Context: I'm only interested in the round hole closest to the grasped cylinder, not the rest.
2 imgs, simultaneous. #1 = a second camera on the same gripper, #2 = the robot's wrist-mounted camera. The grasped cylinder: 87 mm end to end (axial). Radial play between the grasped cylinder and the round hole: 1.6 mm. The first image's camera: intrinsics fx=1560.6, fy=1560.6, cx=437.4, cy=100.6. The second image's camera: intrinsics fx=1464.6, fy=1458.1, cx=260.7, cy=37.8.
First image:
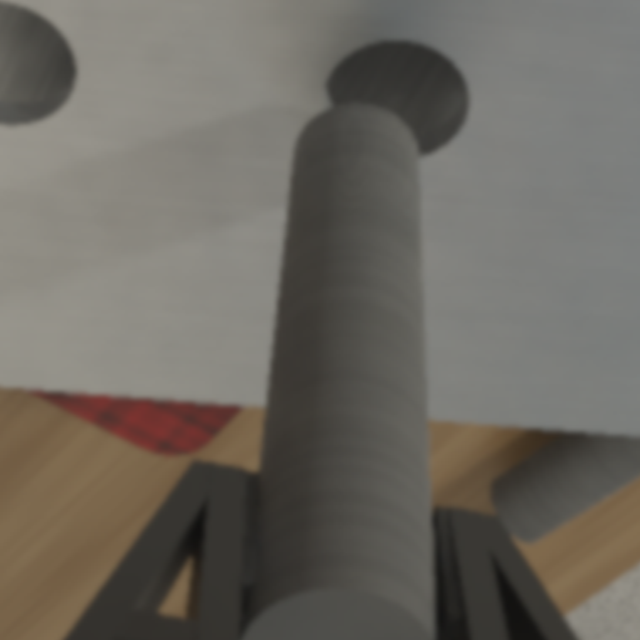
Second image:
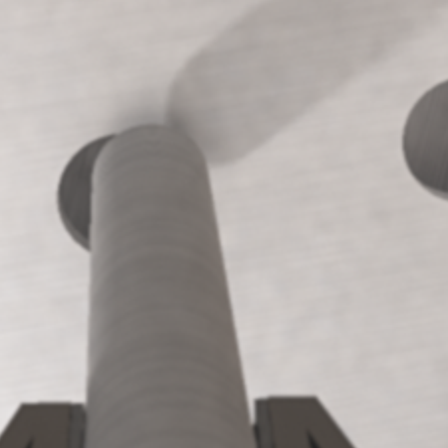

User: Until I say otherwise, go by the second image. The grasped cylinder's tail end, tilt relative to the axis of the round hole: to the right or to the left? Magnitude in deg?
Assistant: 1° right
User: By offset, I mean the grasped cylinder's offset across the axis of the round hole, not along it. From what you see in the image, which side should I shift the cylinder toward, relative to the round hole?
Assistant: The left
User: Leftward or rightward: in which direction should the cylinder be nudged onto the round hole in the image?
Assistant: Leftward
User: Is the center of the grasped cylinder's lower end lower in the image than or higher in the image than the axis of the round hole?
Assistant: Higher
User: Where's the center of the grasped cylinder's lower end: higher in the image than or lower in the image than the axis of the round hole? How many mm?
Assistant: 5 mm higher
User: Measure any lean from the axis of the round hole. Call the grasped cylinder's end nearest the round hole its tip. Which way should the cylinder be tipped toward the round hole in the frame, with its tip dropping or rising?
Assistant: dropping
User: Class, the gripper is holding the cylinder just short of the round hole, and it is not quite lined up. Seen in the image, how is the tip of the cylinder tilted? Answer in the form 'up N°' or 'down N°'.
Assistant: up 7°
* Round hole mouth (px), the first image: (396, 102)
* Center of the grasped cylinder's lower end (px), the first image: (356, 159)
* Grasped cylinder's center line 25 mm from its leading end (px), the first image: (352, 261)
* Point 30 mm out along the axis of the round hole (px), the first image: (394, 241)
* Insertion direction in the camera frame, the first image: [-0.01, -0.57, 0.82]
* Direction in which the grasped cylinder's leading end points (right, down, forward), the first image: [-0.03, -0.46, 0.89]
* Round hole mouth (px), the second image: (123, 197)
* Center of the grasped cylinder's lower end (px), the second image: (150, 178)
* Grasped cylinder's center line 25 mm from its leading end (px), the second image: (155, 249)
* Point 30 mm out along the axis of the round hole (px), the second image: (120, 258)
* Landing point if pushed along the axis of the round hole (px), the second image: (150, 164)
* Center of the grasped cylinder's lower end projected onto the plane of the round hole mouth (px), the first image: (357, 124)
